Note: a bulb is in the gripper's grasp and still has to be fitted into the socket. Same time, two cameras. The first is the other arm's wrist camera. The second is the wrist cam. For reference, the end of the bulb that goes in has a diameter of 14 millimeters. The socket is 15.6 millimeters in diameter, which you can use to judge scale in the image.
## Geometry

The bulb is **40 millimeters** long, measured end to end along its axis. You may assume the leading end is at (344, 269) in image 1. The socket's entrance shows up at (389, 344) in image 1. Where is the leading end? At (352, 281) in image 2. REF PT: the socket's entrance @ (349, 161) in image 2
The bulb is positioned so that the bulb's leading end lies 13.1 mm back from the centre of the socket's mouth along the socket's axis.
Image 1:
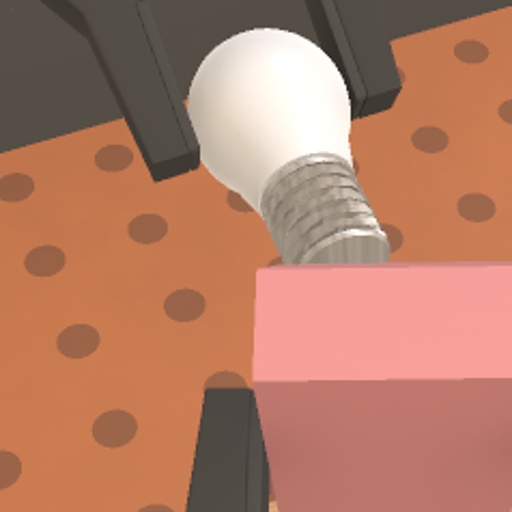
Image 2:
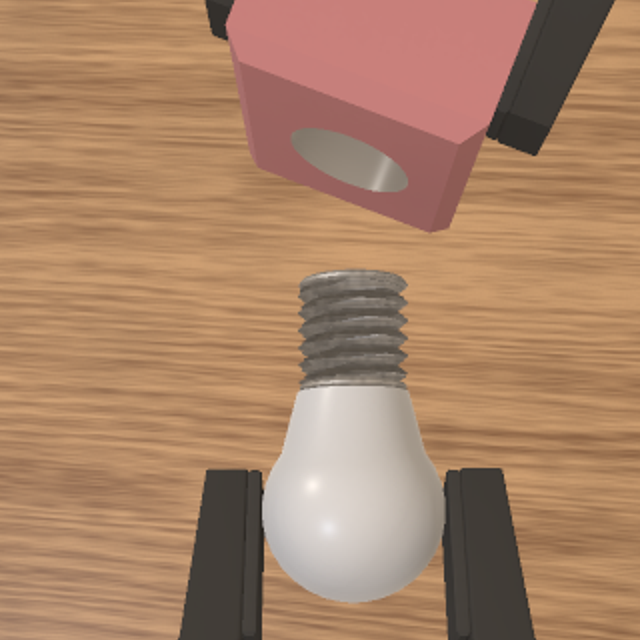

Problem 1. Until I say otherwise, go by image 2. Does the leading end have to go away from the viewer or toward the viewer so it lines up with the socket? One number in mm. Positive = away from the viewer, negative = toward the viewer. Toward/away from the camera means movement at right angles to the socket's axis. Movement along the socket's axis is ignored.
-2.1

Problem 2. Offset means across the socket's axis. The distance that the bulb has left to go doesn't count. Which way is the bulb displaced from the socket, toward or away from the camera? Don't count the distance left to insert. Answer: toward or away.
away

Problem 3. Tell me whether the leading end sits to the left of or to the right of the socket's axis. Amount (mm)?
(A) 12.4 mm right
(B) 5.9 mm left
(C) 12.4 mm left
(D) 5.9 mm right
D

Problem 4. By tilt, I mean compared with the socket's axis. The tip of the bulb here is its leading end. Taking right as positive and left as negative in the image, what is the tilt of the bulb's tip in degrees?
-22°

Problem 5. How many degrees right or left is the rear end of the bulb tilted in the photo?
22° right.
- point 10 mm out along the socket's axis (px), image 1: (388, 276)
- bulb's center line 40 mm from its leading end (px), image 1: (243, 63)
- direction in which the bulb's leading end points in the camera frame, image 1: [0.38, 0.82, -0.43]
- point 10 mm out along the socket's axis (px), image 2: (319, 236)
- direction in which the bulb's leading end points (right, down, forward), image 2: [0.00, -1.00, 0.00]
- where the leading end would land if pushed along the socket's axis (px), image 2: (390, 184)
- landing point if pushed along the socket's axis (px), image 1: (344, 355)

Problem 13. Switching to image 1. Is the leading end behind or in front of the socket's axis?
behind

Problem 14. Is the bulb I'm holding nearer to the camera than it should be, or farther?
It's farther than it should be.
